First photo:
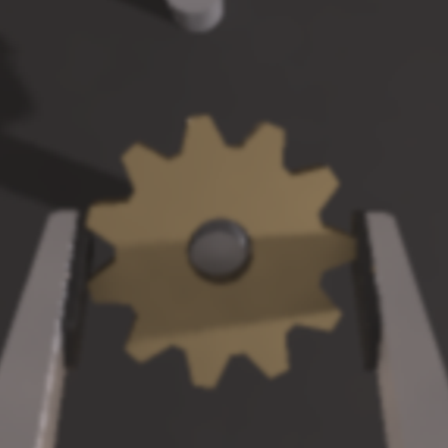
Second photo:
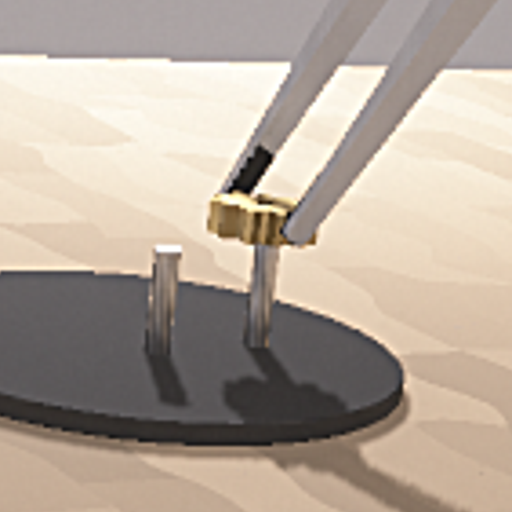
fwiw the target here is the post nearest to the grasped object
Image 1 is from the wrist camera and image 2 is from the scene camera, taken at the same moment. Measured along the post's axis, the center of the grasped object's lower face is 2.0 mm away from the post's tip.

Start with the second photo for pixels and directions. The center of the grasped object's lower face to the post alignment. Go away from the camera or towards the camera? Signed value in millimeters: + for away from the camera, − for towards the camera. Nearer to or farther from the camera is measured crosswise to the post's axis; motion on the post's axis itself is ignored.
1.5

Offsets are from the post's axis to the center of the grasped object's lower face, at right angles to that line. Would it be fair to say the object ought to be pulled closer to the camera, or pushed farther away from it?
pushed
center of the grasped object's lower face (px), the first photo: [217, 242]
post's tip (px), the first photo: [218, 262]
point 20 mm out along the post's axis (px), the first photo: [217, 280]
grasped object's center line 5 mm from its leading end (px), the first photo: [219, 247]
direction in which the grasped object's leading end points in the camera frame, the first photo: [-0.03, -0.02, 1.00]
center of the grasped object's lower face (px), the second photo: [261, 236]
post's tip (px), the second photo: [267, 243]
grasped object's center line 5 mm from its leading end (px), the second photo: [263, 218]
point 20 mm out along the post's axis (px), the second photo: [276, 172]
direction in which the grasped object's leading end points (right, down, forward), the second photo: [-0.11, 0.96, 0.25]
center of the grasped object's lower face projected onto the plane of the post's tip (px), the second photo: [260, 243]
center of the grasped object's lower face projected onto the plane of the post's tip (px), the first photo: [217, 241]
